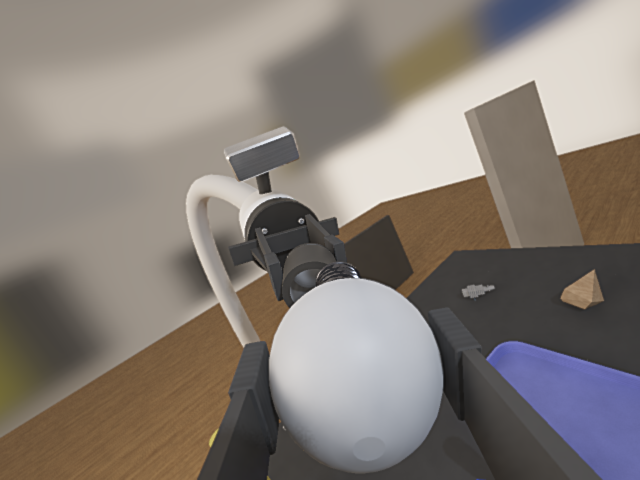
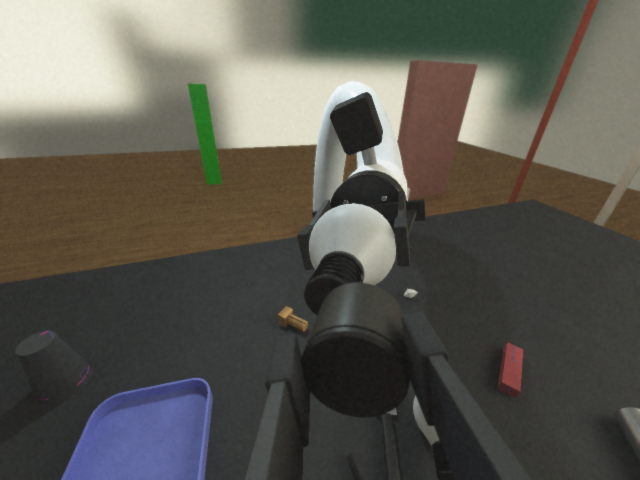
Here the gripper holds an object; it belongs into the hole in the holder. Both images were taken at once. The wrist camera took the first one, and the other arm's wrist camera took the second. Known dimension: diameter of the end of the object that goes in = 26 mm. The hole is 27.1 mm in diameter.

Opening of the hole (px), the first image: (313, 290)
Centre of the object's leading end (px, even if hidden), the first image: (338, 281)
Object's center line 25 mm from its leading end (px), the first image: (343, 306)
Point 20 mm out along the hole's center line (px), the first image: (315, 310)
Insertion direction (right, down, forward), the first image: [-0.11, -0.31, 0.94]
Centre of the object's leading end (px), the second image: (328, 300)
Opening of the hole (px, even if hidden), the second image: (361, 319)
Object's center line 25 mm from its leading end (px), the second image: (340, 273)
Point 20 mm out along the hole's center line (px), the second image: (364, 294)
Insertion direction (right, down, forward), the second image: [-0.21, 0.33, -0.92]
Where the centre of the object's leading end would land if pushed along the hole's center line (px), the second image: (325, 308)
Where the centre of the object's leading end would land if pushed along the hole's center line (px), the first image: (336, 276)
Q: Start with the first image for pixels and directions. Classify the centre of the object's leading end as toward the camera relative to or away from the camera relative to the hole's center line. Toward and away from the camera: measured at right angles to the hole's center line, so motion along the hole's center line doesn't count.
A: Toward
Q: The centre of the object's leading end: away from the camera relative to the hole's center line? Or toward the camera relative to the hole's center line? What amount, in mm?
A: 5.6 mm toward
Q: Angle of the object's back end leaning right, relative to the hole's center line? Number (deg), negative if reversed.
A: -4
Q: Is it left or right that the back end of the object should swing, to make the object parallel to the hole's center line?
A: Right
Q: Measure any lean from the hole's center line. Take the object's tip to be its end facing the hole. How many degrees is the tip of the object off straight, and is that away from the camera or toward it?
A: 2°, away from the camera
